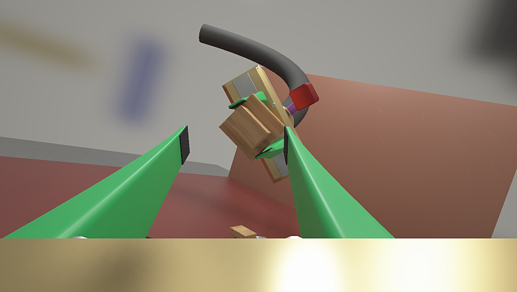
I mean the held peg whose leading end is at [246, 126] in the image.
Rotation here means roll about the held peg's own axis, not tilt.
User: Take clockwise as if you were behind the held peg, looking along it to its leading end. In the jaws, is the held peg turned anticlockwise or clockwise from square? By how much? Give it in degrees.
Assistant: 16° clockwise

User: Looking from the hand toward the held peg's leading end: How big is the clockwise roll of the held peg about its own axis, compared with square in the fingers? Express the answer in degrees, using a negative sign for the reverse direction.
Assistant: +16

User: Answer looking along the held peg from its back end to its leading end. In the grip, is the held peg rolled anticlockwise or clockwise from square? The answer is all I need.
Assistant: Clockwise

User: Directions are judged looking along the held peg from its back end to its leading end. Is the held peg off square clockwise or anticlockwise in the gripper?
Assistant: Clockwise
